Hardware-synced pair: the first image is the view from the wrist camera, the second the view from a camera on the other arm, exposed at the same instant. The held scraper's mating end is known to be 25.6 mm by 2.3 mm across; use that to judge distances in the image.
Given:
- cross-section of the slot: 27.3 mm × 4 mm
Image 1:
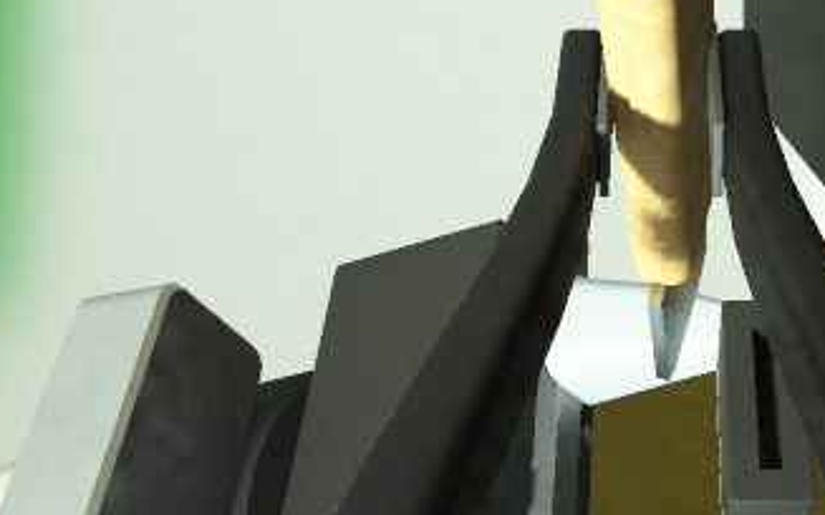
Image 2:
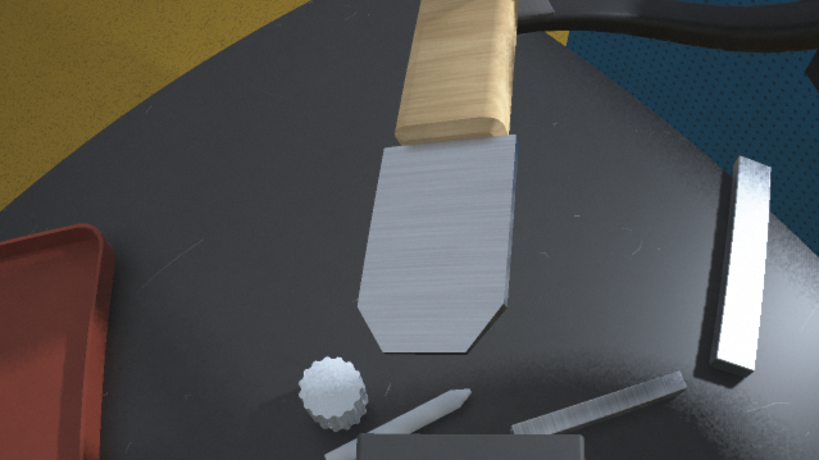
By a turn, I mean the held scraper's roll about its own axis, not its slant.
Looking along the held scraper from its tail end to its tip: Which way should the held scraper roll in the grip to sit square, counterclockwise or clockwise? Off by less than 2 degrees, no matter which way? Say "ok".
counterclockwise
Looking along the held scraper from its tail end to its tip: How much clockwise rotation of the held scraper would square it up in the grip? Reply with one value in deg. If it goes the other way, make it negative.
-16
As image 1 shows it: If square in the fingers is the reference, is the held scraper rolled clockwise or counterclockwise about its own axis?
clockwise
